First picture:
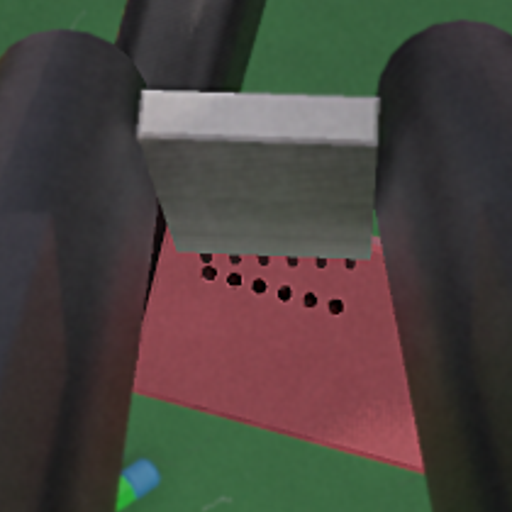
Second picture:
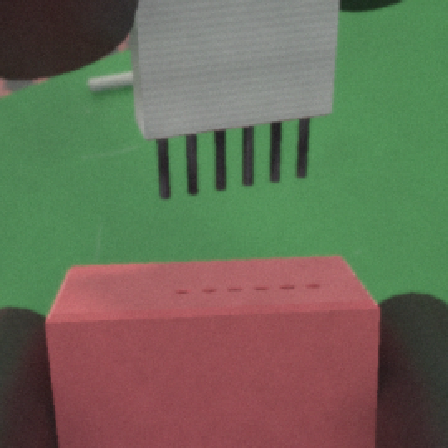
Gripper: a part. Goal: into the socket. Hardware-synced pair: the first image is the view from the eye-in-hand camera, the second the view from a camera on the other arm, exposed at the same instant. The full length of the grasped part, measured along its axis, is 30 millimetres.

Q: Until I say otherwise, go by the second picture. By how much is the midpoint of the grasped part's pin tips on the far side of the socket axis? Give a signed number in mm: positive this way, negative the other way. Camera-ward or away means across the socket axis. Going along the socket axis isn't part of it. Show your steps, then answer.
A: Tip at (234, 186), socket at (248, 288)
Gap along the axis ≈ 10.3 mm
Pushed straight in, it lands at (237, 298)
Its miss has a component of 9.3 px nearer to the camera
Scale that way ≈ 2.69 px/mm
Offset = 9.3 / 2.69 = 3.5 mm
So: -3.5
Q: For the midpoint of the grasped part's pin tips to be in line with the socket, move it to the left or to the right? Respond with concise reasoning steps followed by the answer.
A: Tip at (234, 186), socket at (248, 288)
Gap along the axis ≈ 10.3 mm
Pushed straight in, it lands at (237, 298)
Its miss has a component of 11.1 px to the left
Scale that way ≈ 10.46 px/mm
Offset = 11.1 / 10.46 = 1.1 mm
So: Right
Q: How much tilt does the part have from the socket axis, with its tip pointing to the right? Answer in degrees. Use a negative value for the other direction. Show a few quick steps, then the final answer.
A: Tip at (234, 186)
10 mm back along its center line: (234, 75)
If it were straight, that would be at (231, 66)
The difference has a component of 2.9 px to the right
At about 11.95 px/mm, that's 2.9 / 11.95 = 0.2 mm
Its rear end leans asin(0.2 / 10) = 1° that way, so its tip points to the left
So: -1
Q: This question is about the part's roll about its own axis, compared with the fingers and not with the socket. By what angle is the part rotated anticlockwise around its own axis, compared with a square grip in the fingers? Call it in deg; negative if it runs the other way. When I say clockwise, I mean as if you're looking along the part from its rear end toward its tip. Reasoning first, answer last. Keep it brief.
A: Across its tip, its midline runs from (161, 197) to (304, 175)
Square in the fingers, that would run from (163, 200) to (302, 172)
So it's rolled about 5° clockwise
So: -5
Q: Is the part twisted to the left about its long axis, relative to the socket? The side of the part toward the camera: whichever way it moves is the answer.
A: No
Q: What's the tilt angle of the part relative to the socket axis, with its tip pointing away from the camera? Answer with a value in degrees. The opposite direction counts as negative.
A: 21
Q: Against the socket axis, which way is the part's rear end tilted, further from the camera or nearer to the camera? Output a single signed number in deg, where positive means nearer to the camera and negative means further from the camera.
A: 21
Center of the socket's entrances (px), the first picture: (271, 290)
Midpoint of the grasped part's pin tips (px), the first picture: (278, 261)
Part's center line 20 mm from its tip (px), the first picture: (266, 174)
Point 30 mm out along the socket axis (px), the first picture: (214, 305)
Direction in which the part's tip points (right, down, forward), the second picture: [0.01, 0.71, 0.70]
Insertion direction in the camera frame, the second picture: [0.03, 0.91, 0.40]
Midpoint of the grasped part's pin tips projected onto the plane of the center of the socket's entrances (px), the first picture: (293, 259)
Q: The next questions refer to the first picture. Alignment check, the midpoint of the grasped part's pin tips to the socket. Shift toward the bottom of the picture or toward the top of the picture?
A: Down
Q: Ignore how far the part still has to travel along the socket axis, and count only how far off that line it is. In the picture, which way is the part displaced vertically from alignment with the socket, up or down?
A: Up
